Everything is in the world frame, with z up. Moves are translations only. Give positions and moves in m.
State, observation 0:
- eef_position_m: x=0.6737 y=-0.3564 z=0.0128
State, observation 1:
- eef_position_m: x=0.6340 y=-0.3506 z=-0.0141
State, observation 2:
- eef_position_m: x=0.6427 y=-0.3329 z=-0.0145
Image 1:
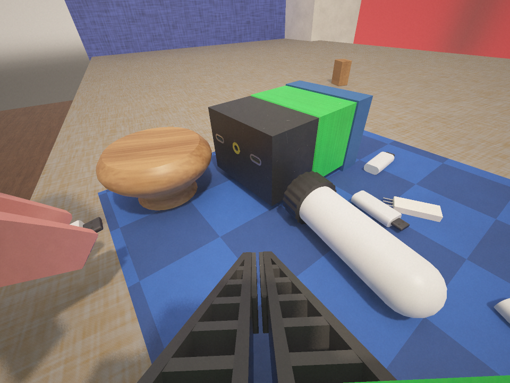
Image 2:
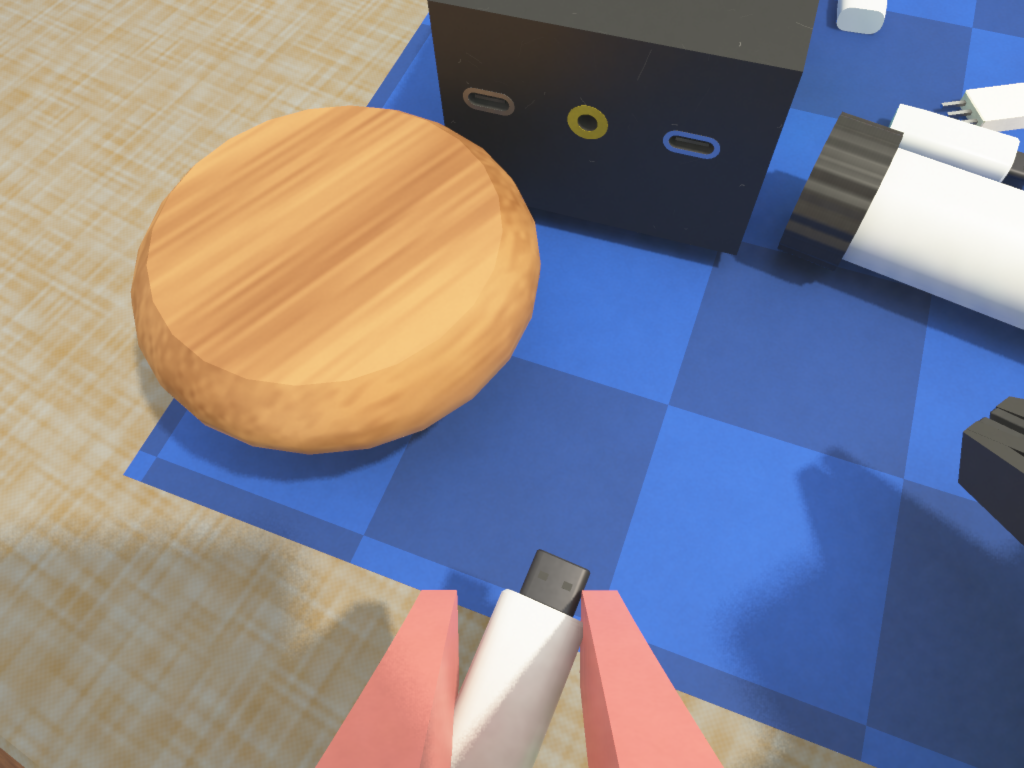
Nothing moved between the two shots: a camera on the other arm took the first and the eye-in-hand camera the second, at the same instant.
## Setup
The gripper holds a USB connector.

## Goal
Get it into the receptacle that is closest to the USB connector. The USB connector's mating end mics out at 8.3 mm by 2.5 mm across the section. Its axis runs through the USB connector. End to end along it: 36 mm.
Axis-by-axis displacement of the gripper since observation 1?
x=0.0087 y=0.0177 z=-0.0004
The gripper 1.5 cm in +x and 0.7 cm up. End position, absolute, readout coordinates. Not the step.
x=0.6577 y=-0.3329 z=-0.0075
